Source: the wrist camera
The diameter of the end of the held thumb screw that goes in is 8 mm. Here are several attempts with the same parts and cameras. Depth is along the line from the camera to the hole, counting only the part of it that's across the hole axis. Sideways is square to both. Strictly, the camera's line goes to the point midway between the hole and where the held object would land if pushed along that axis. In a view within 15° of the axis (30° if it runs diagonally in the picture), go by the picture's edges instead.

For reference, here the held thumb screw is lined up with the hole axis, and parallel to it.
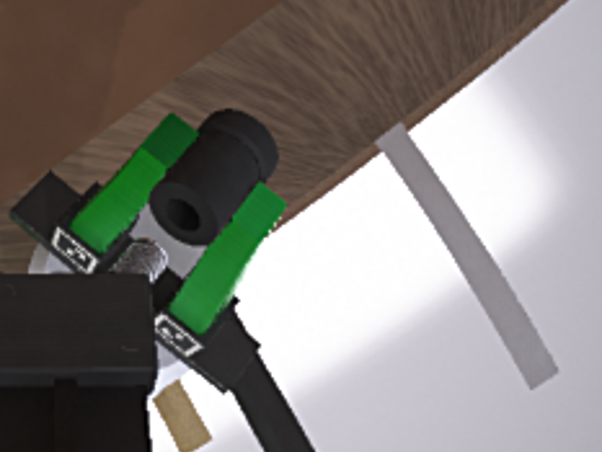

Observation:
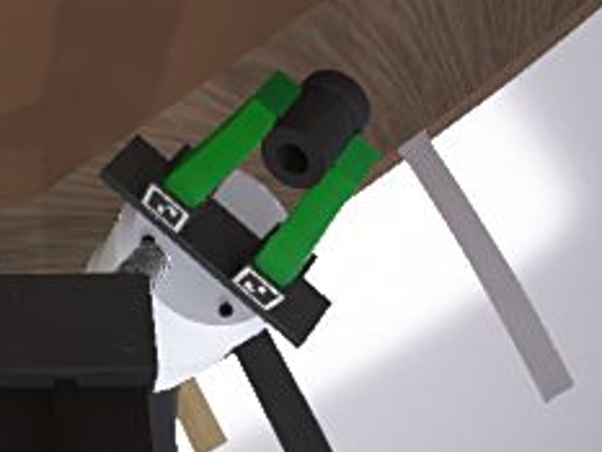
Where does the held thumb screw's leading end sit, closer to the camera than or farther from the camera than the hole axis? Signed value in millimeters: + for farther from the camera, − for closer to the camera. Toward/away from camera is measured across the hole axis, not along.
2.9
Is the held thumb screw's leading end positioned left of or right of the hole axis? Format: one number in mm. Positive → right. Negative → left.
-8.6
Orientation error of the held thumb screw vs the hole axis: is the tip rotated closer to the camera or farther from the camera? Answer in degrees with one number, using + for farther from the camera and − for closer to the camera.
0
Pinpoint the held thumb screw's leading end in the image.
(156, 255)

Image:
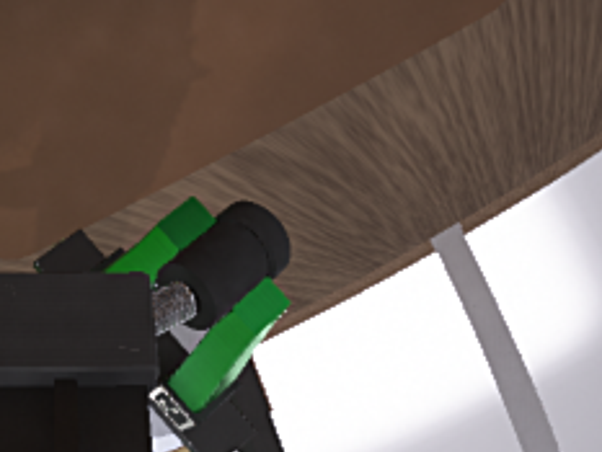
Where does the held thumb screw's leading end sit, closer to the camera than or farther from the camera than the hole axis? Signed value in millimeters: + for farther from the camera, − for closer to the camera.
-8.0
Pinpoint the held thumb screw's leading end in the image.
(183, 300)

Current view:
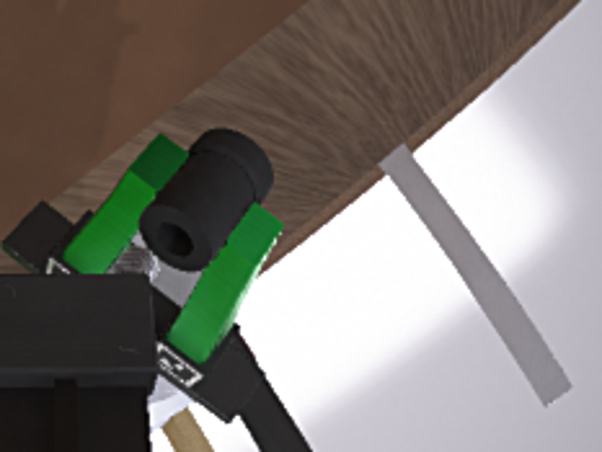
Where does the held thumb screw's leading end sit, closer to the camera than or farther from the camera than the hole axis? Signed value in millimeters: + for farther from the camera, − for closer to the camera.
6.4
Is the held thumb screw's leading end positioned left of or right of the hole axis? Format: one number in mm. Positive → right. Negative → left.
-2.2
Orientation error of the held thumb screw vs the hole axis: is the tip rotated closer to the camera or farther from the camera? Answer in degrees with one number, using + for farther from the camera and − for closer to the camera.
6
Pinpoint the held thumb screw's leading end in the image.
(142, 260)

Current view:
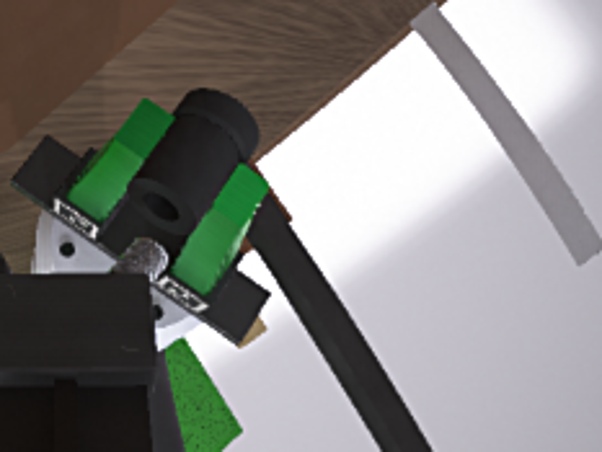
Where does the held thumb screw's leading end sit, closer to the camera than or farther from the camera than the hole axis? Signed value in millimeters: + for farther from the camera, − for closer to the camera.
-1.1
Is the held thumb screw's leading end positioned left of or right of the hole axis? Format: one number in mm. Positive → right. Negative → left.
3.6
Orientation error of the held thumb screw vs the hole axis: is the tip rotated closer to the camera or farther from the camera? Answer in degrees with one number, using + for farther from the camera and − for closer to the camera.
9
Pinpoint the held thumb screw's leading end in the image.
(151, 252)

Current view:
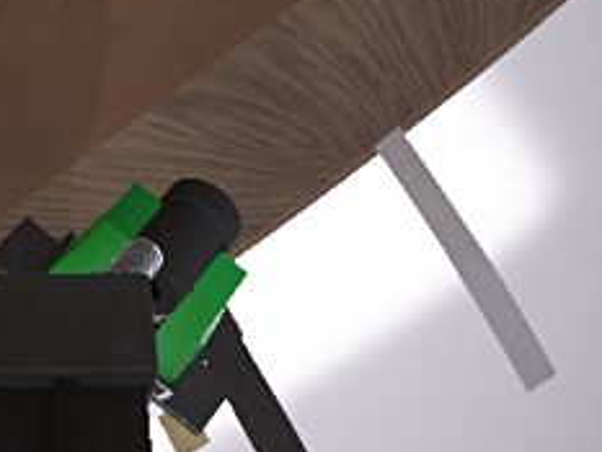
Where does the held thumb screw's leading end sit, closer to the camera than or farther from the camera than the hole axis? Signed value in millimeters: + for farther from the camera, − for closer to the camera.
-11.8
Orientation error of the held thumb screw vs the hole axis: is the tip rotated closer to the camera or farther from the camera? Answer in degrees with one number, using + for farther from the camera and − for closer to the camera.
2
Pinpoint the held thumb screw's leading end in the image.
(146, 251)

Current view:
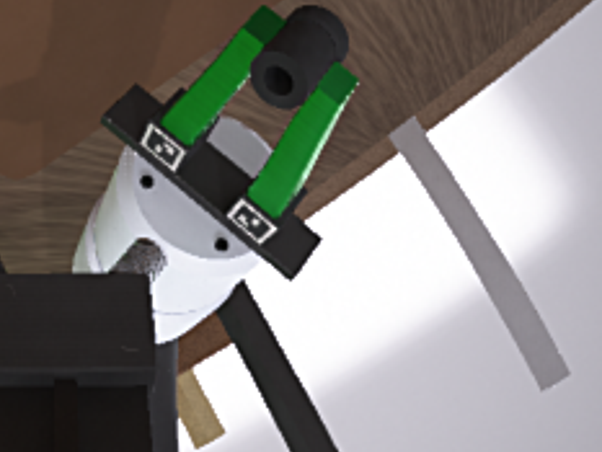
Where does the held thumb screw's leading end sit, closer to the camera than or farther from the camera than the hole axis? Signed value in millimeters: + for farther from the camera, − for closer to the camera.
1.4
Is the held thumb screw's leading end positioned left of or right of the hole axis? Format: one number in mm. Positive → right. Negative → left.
4.4
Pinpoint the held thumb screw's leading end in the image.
(151, 252)

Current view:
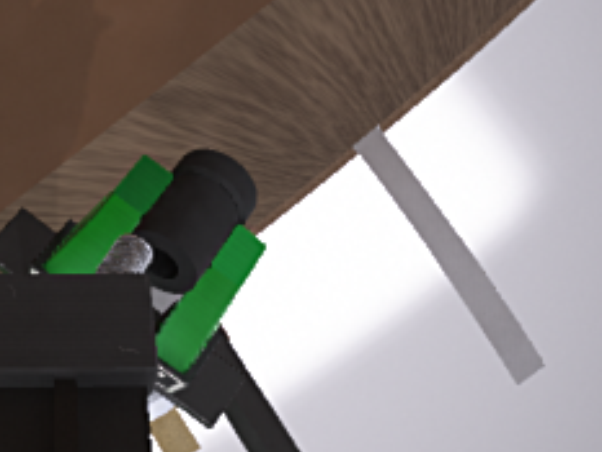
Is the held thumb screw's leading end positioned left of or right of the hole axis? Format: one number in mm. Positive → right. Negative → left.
-5.7
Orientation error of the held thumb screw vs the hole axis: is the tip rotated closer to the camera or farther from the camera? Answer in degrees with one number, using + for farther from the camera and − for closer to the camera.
3
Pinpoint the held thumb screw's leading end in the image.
(135, 248)
